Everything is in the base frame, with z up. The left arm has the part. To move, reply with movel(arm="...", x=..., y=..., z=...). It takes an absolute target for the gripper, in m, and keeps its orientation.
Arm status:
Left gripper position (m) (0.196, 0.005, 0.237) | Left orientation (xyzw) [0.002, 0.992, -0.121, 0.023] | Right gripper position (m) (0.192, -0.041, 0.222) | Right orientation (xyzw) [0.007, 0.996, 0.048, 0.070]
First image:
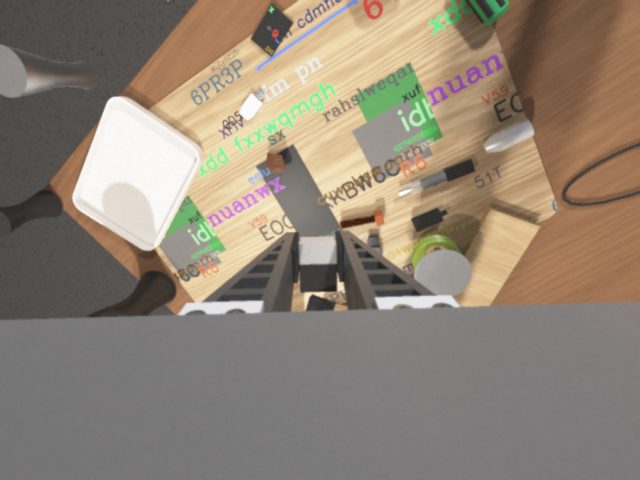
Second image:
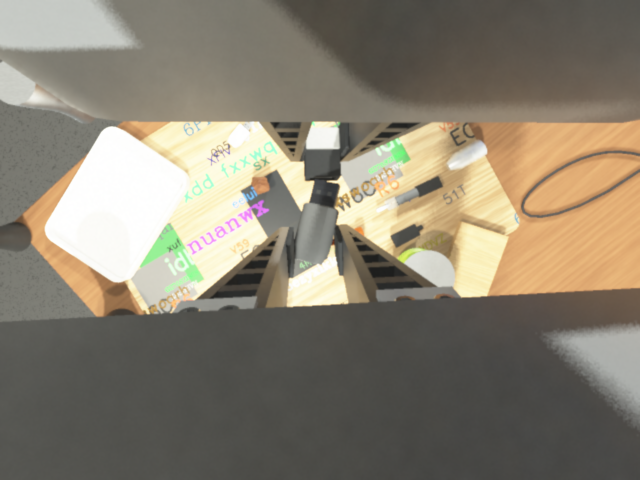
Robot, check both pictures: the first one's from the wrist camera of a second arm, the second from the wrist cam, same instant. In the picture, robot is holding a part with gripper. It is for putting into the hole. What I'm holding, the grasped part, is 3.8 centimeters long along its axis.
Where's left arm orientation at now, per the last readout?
[0.002, 0.992, -0.121, 0.023]
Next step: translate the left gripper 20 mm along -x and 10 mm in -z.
movel(arm="left", x=0.176, y=0.005, z=0.227)
